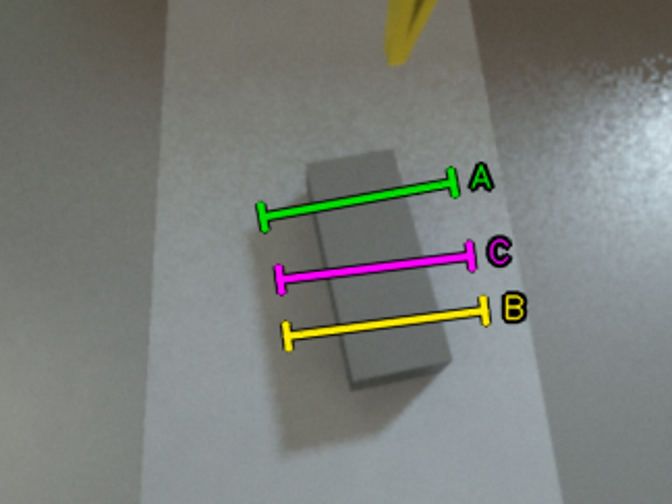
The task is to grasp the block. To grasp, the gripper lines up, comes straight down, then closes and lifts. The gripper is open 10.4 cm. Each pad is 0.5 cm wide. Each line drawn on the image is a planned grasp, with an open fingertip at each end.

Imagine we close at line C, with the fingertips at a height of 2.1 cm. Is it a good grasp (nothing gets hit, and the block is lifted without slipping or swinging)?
Yes
